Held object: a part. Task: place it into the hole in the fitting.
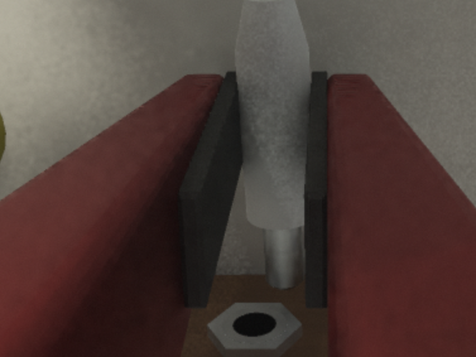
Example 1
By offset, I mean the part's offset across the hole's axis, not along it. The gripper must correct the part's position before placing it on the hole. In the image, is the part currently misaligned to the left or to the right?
To the right
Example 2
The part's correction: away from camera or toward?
Toward the camera.
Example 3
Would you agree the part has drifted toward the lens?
No
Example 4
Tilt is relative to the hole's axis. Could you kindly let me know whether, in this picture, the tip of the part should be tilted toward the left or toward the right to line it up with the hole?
The tip should be tilted toward the left.
